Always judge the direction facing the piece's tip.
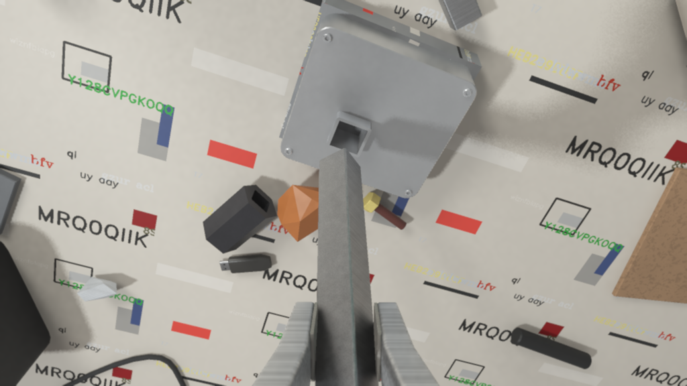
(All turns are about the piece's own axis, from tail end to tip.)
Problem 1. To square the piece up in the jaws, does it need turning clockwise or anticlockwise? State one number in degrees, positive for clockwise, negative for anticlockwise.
-31
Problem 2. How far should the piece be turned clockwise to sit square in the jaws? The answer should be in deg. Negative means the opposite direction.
-31
